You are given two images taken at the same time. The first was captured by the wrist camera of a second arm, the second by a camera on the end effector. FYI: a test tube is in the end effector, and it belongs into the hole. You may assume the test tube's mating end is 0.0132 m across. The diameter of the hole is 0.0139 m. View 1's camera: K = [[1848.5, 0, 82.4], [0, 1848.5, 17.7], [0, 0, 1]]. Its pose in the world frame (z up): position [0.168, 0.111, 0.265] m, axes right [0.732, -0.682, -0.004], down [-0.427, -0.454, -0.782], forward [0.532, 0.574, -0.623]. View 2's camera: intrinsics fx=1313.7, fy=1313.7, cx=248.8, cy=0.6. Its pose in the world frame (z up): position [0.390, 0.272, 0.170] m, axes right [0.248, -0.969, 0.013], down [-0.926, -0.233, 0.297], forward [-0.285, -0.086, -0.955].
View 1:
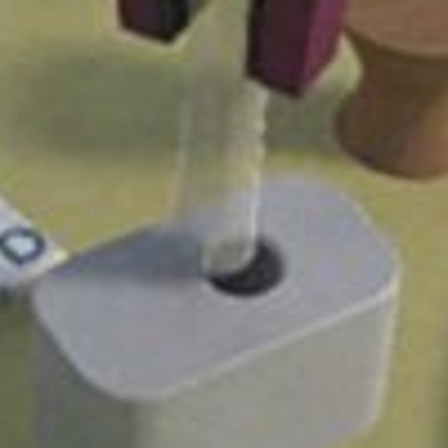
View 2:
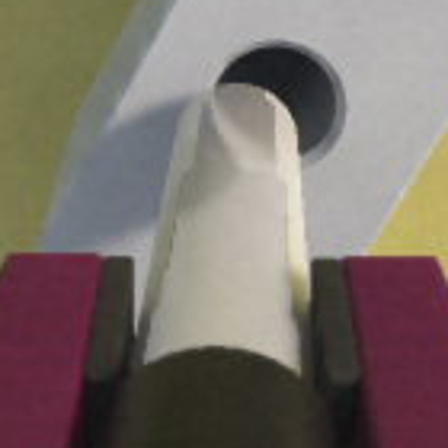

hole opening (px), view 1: [241, 263]
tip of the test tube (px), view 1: [213, 251]
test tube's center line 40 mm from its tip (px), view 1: [227, 60]
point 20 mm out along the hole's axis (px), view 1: [247, 177]
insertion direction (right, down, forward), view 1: [0.00, 0.78, 0.62]
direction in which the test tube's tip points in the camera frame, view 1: [-0.01, 0.82, 0.57]
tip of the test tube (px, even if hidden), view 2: [236, 138]
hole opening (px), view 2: [274, 108]
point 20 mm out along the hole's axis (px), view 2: [280, 187]
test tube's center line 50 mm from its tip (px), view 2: [222, 370]
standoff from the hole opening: 2.6 mm
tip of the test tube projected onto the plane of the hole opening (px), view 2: [236, 129]
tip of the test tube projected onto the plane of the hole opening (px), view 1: [213, 262]

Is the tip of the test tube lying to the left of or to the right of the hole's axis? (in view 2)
left

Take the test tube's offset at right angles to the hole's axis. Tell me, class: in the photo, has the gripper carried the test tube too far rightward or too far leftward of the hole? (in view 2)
It has carried it too far leftward.

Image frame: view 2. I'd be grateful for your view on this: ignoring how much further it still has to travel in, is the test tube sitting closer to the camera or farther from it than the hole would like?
farther

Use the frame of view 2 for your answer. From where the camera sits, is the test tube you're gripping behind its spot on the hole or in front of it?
Behind

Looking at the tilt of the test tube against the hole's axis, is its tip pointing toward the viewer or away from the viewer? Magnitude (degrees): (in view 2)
away, 4 degrees
